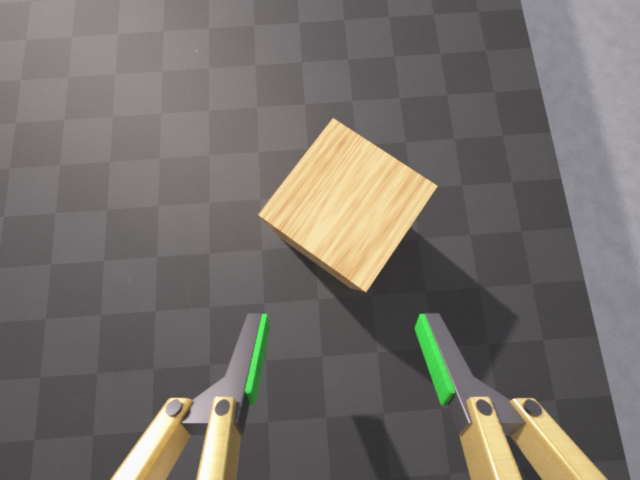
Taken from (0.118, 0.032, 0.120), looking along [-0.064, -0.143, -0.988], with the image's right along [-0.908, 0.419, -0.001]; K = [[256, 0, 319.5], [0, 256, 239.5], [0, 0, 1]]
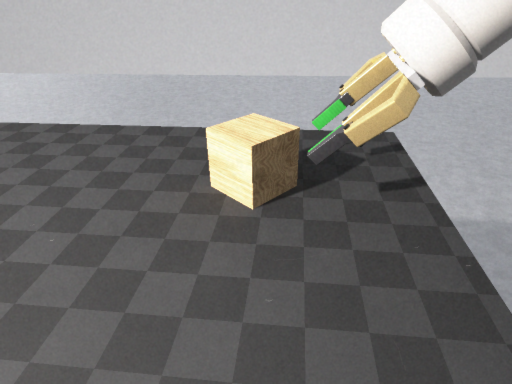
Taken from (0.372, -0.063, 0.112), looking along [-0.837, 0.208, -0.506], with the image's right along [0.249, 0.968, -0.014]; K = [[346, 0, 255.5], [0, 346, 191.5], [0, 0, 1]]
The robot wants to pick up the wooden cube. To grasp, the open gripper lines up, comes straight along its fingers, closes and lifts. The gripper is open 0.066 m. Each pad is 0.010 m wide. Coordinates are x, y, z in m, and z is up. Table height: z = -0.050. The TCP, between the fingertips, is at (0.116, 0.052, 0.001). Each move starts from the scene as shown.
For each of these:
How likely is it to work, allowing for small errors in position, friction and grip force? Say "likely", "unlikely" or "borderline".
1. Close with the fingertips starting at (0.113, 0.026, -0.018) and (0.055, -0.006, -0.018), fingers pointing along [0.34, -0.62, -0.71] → borderline
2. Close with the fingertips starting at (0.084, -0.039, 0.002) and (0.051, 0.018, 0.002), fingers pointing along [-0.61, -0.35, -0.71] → likely
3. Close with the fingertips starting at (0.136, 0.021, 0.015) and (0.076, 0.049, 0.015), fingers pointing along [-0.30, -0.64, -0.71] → unlikely
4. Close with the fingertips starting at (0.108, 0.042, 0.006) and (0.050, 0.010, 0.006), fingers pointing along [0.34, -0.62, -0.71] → likely
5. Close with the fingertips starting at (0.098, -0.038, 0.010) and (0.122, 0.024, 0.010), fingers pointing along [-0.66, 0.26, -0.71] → unlikely
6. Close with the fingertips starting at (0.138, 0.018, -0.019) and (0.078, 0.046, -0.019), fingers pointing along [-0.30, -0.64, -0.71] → unlikely
